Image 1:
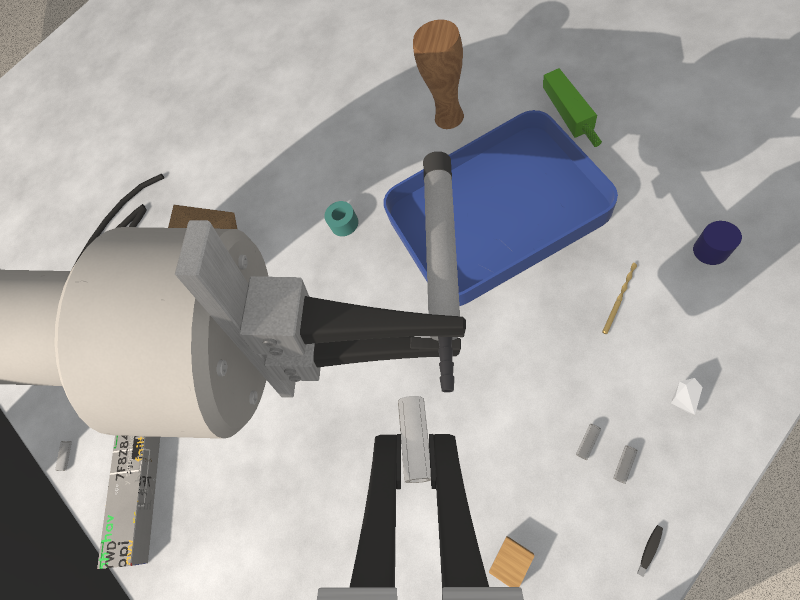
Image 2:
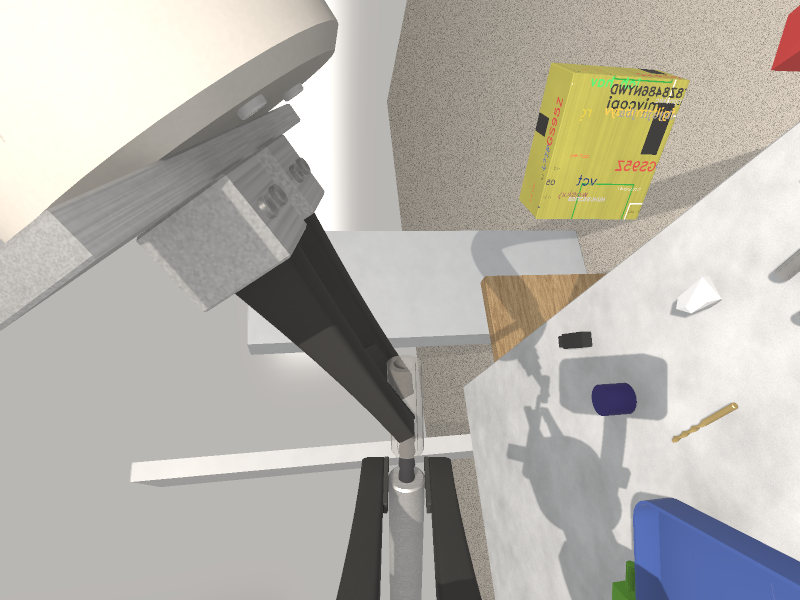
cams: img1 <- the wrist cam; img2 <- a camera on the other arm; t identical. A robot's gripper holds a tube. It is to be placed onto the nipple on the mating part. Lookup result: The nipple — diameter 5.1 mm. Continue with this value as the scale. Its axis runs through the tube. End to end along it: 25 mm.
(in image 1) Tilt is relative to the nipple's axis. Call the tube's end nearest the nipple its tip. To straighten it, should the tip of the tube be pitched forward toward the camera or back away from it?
The tip should be pitched forward toward the camera.
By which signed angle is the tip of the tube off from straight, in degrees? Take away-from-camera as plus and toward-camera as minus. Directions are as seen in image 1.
+2°
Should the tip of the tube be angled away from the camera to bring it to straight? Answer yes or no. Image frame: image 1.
no
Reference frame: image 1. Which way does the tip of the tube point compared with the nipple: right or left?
Left
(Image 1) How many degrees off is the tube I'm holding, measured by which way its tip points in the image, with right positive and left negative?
-5°
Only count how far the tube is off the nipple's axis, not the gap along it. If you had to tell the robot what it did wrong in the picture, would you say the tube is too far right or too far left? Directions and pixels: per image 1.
I'd say it's too far left.
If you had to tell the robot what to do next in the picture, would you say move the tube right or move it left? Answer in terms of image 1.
I'd say move it right.
